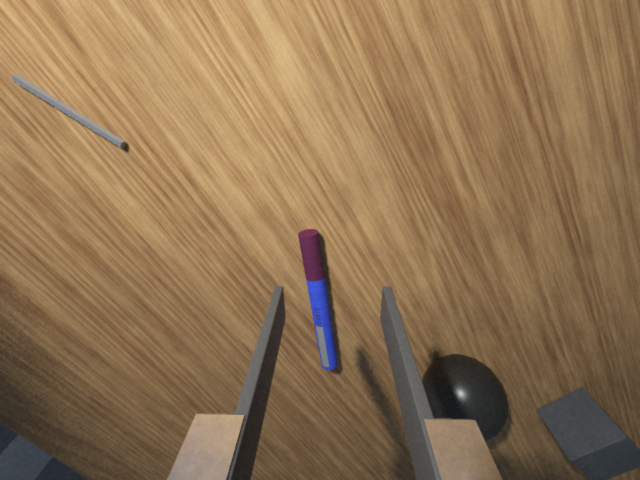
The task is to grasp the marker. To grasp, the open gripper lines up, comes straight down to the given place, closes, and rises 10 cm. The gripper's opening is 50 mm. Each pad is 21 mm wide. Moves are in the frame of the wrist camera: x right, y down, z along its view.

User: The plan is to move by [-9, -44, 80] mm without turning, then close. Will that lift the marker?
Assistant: Yes

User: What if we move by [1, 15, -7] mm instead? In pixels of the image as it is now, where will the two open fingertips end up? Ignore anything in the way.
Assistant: [284, 333] and [385, 334]

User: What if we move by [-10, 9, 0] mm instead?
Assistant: [265, 317] and [361, 318]
